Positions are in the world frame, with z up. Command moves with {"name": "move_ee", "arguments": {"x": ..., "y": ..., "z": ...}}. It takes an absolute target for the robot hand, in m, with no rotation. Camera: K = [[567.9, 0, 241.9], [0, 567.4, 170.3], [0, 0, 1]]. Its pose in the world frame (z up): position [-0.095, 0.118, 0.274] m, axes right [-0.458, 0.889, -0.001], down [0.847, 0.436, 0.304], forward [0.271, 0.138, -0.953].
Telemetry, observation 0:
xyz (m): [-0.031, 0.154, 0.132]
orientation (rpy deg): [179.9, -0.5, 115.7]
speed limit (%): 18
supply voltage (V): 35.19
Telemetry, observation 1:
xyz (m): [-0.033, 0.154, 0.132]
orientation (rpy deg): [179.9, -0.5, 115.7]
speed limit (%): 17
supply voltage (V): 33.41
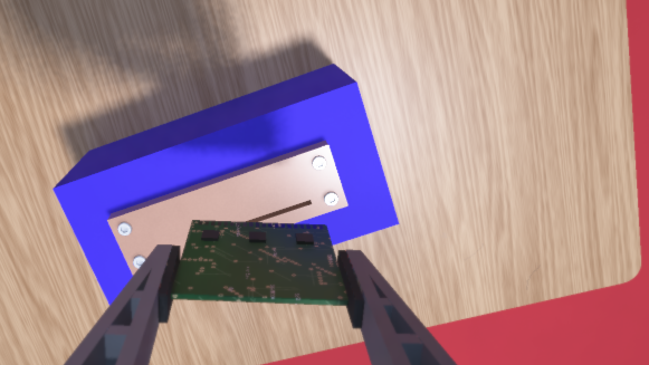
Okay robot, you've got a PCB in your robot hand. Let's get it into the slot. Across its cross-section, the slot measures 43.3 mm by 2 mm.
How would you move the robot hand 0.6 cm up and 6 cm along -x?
{"name": "move_ee", "arguments": {"x": -0.093, "y": 0.154, "z": 0.138}}
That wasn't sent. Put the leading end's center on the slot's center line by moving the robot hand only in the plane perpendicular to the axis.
{"name": "move_ee", "arguments": {"x": -0.020, "y": 0.162, "z": 0.132}}
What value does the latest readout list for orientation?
[179.9, -0.5, 115.7]
